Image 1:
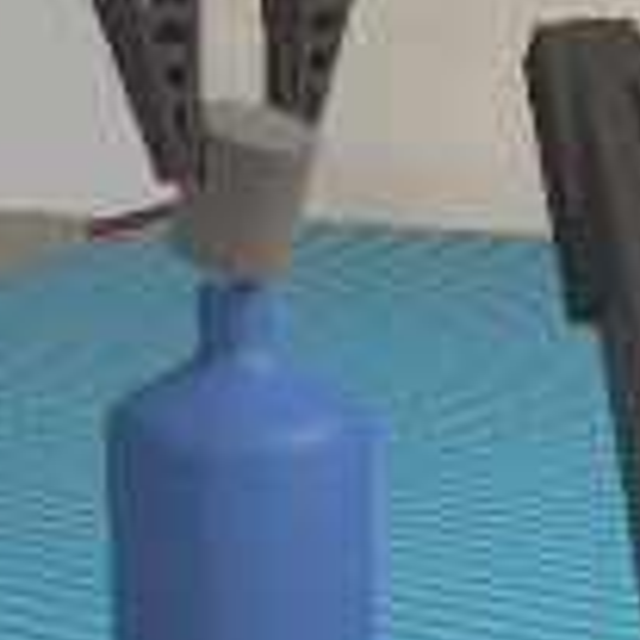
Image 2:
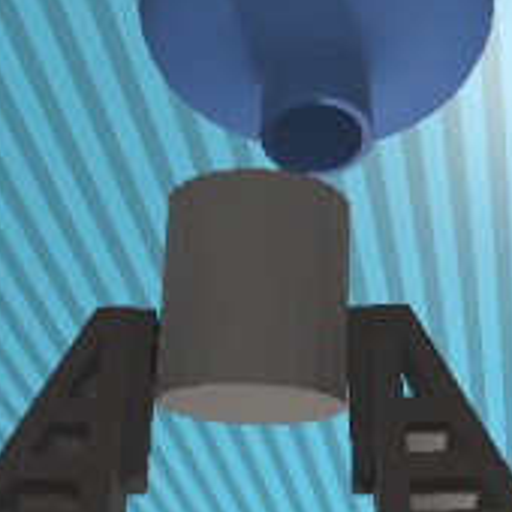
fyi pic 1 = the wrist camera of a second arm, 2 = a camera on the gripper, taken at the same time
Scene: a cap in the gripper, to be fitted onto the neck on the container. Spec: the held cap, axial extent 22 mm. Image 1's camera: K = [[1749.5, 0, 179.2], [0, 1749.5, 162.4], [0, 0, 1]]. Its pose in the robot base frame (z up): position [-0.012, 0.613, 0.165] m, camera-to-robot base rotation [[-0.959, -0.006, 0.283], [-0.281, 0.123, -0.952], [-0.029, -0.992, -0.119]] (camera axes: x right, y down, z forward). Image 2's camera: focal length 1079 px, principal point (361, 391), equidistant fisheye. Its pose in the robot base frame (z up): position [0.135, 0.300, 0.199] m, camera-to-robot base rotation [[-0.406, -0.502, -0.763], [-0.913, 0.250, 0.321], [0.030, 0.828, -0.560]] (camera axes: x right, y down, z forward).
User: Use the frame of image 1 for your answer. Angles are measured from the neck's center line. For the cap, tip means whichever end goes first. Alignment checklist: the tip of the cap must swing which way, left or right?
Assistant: right
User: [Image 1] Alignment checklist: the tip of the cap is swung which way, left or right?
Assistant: left
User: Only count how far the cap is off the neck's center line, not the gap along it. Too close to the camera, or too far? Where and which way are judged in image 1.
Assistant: Too close.
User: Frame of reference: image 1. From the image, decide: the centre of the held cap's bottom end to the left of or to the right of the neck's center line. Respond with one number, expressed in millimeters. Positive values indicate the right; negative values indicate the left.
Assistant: -1.1
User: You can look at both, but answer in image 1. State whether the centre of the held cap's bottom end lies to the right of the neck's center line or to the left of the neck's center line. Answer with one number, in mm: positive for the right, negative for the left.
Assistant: -1.1
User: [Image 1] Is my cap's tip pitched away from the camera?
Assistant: Yes.
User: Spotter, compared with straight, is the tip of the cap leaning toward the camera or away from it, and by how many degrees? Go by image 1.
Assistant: Away from the camera, 15°
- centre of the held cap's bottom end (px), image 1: (226, 251)
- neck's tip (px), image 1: (234, 283)
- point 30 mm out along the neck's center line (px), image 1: (229, 104)
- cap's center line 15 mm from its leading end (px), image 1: (248, 168)
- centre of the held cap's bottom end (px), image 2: (259, 206)
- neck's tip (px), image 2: (316, 138)
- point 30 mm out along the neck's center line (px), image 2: (317, 357)
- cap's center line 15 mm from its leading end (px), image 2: (253, 337)
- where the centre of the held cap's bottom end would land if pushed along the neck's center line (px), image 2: (261, 164)
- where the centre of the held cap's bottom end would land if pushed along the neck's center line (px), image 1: (227, 292)
